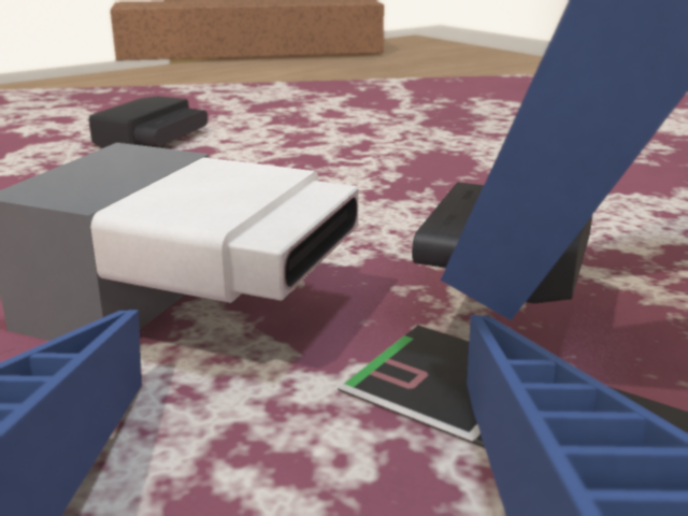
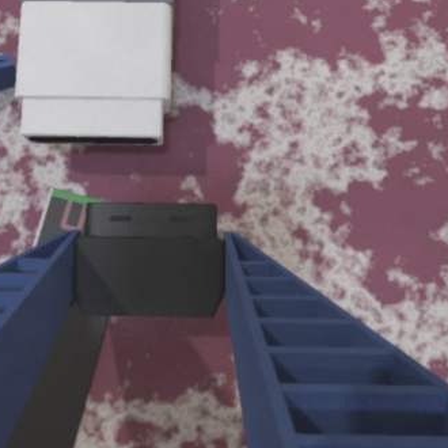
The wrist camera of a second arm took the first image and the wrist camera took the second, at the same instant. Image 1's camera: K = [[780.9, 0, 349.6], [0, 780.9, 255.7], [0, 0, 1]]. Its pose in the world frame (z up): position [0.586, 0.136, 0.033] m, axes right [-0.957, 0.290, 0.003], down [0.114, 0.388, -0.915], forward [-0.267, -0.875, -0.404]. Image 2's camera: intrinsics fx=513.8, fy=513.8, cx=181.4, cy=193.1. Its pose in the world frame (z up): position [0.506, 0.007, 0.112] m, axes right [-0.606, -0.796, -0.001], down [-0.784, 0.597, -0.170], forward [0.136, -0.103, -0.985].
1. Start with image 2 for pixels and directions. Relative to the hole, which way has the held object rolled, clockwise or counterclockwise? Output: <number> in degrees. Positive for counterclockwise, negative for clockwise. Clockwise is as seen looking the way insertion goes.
0

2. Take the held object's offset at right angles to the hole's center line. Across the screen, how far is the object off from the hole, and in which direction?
16 mm to the right

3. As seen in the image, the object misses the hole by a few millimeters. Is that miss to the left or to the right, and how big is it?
To the right, 16 mm

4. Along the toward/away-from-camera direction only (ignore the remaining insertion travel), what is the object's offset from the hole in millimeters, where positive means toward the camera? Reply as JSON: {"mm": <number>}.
{"mm": 2}

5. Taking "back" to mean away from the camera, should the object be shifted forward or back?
back

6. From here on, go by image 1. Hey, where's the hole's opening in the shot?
(324,238)

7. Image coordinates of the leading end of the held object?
(437,219)

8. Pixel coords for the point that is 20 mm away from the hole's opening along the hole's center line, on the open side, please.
(425,253)

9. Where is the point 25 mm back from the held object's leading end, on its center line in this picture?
(564,237)

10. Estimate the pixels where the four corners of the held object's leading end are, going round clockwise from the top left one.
(458,178), (457,206), (411,268), (412,234)

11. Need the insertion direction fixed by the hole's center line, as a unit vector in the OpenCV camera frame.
[-0.93, -0.15, 0.33]

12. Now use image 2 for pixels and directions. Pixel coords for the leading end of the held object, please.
(151,204)

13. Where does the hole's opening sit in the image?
(93,140)

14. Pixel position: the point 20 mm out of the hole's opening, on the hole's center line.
(90,212)

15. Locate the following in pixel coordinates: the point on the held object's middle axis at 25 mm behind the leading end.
(149,300)

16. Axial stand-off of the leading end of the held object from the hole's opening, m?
0.018 m

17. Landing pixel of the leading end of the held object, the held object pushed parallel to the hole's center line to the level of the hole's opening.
(153,140)

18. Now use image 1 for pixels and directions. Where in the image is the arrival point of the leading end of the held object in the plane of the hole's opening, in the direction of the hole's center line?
(355,208)
